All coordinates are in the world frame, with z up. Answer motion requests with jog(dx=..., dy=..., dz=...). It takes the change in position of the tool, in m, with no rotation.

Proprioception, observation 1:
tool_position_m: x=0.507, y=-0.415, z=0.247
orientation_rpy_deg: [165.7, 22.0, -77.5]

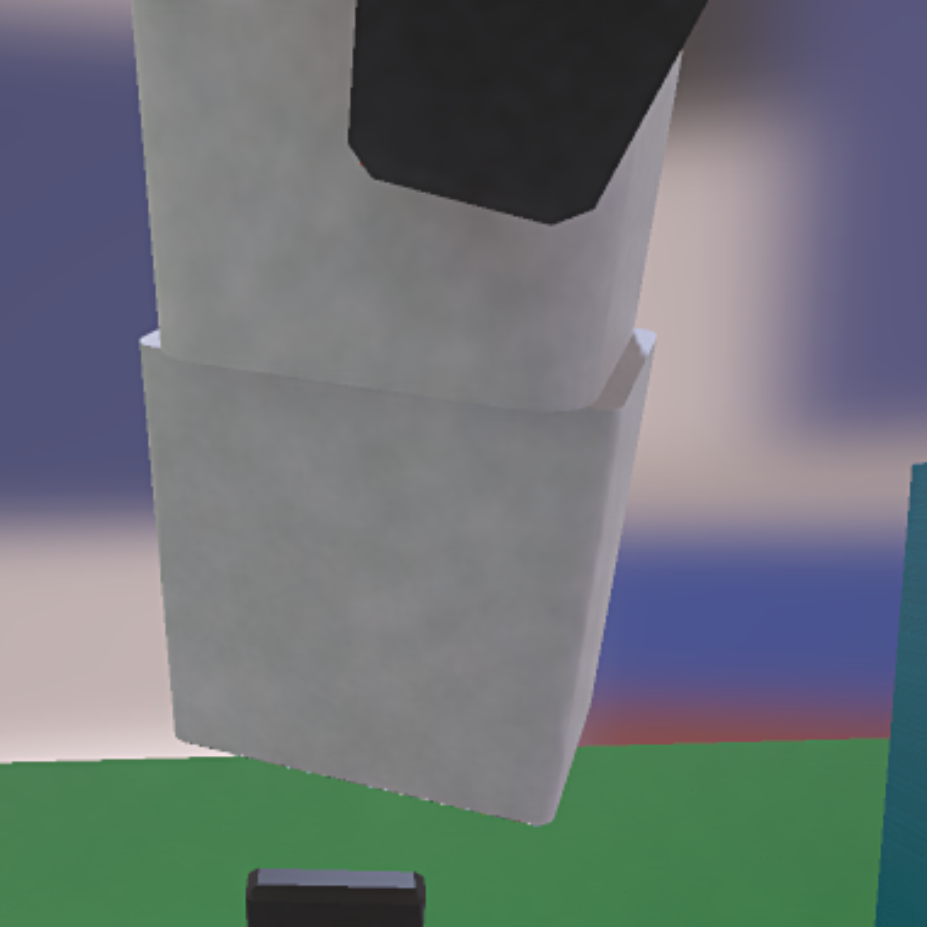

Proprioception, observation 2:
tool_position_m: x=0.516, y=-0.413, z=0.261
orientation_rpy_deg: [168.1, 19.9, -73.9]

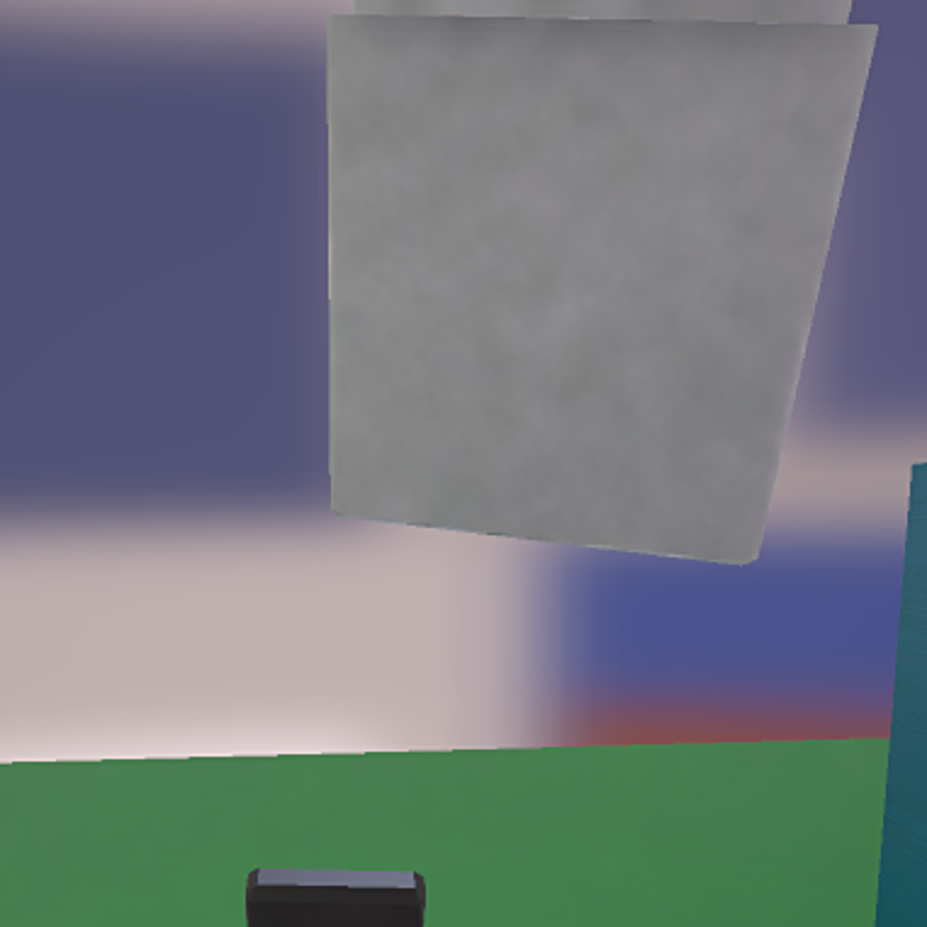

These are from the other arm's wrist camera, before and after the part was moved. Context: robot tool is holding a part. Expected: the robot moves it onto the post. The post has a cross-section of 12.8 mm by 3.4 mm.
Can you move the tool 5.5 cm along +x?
jog(dx=0.055, dy=0.000, dz=0.000)
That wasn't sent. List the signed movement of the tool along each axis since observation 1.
x=0.009, y=0.002, z=0.014
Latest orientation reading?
[168.1, 19.9, -73.9]
